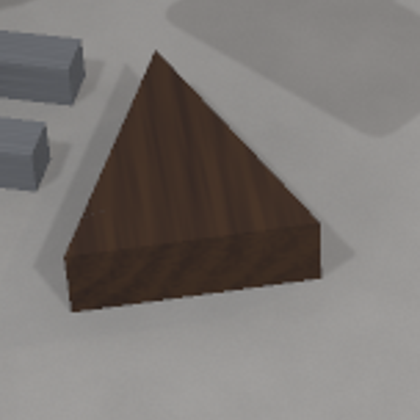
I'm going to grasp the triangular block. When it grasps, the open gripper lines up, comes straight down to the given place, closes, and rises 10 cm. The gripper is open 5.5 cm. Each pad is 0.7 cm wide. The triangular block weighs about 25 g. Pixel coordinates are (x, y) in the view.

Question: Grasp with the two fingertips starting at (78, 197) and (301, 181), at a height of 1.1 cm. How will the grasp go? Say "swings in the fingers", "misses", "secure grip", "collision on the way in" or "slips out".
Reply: secure grip
